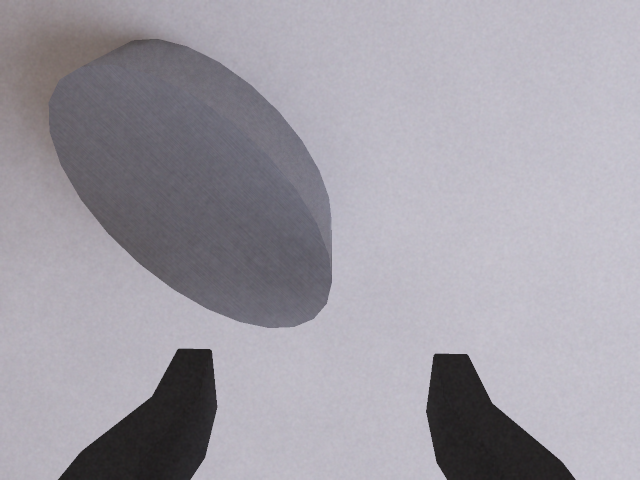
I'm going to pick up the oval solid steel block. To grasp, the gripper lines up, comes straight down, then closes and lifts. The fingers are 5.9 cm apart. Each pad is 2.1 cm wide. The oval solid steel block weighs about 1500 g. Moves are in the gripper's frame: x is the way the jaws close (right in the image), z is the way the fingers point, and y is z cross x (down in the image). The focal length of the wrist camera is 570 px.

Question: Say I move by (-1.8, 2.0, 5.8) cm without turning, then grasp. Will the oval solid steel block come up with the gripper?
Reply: No.

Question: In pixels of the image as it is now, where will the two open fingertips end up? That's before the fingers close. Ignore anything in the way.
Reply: (199, 316) and (354, 319)

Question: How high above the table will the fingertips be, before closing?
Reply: 1.9 cm
